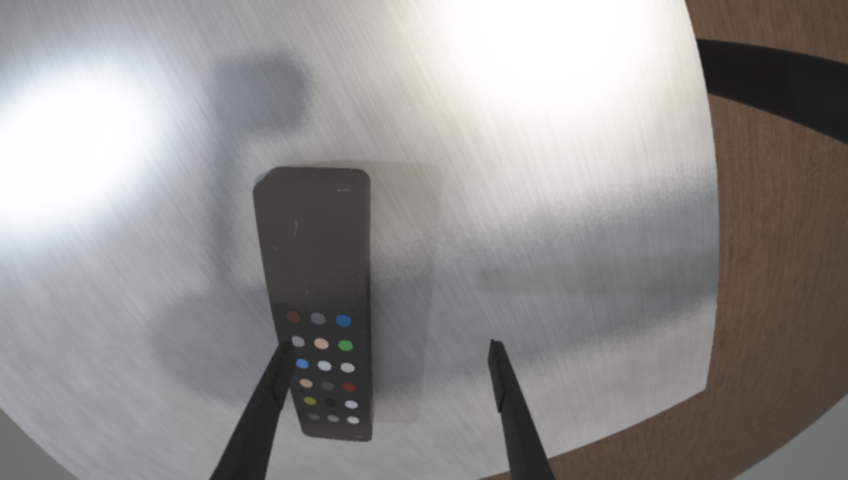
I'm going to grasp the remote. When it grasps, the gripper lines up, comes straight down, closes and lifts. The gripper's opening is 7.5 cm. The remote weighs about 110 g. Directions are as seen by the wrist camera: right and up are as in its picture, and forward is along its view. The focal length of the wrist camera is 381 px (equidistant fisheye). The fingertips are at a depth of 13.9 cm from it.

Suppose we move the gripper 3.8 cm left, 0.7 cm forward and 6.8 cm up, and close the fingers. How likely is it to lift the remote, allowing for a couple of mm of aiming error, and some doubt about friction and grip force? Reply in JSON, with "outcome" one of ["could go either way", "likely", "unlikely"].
{"outcome": "could go either way"}

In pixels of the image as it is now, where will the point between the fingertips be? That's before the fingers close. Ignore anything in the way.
[298, 175]

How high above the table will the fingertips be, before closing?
0.8 cm
